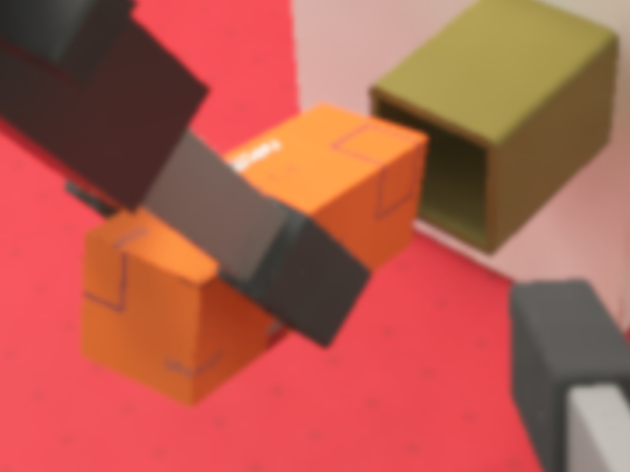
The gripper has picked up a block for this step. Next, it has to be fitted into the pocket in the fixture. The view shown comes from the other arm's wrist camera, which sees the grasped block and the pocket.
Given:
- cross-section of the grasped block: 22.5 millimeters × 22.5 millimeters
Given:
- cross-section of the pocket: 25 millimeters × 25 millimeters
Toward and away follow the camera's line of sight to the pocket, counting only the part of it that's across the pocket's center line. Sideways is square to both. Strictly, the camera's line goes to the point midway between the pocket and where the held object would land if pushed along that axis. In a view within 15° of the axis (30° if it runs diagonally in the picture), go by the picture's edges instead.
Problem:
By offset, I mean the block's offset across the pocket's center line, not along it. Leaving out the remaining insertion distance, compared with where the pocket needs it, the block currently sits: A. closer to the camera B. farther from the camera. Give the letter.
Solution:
B
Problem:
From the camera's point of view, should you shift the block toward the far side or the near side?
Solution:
The near side
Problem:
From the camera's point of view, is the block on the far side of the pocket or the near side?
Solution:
The far side
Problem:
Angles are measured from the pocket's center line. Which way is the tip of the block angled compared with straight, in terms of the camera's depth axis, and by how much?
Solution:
Away from the camera, 19°
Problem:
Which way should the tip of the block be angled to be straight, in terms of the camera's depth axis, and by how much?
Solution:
Toward the camera, 19°
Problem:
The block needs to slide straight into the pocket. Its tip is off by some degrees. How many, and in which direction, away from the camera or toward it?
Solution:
19 degrees, away from the camera.
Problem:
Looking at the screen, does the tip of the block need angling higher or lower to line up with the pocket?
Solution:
Higher
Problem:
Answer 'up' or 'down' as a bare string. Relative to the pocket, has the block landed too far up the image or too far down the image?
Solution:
up
